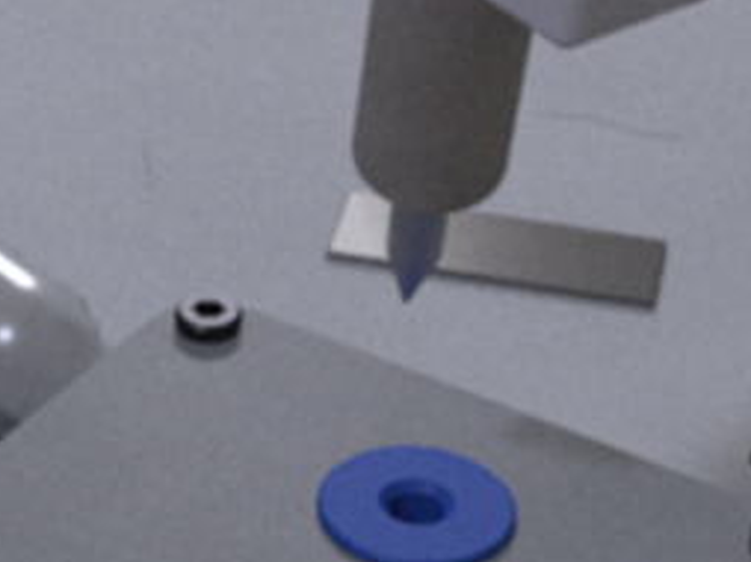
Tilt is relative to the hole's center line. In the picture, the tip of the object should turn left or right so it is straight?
right
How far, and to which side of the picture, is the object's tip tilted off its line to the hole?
3° to the left
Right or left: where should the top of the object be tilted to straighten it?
left
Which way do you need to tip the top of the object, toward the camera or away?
away
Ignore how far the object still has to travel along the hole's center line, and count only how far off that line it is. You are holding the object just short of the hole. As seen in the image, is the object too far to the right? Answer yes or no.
No
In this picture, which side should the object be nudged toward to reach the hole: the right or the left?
It should be nudged toward the right.
